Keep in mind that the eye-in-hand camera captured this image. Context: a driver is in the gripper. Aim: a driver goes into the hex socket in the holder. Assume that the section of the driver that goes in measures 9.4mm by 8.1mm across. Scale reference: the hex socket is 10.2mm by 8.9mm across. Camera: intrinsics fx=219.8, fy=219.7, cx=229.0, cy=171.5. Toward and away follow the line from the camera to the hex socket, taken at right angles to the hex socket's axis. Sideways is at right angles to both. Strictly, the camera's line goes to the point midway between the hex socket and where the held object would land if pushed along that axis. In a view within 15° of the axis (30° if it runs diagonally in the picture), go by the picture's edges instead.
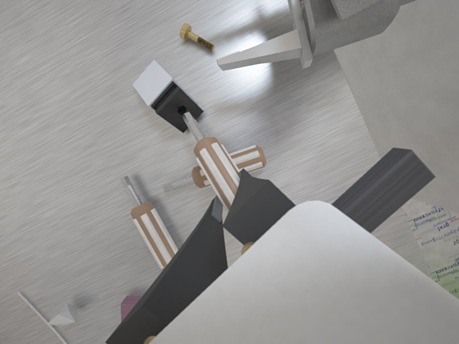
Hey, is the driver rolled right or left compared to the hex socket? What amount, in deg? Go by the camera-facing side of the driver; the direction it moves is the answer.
Hard to tell from this view: somewhere between 16 degrees left and 13 degrees right. I'd look again from closer, or from another side.

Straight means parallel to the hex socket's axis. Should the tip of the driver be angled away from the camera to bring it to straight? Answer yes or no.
yes

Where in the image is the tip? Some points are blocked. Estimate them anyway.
(186, 115)

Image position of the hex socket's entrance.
(182, 110)

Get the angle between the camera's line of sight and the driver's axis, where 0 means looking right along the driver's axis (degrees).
54 degrees

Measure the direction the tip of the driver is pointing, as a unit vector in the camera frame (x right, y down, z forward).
[-0.51, -0.81, 0.31]

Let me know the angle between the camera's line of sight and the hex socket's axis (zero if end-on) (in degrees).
38 degrees

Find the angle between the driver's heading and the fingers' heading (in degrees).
63 degrees

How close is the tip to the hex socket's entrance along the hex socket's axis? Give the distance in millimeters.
10 mm

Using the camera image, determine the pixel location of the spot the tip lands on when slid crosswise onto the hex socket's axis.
(186, 115)

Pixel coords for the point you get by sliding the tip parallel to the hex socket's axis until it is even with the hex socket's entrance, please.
(182, 110)

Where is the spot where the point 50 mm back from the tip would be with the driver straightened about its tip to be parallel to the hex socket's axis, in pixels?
(214, 146)
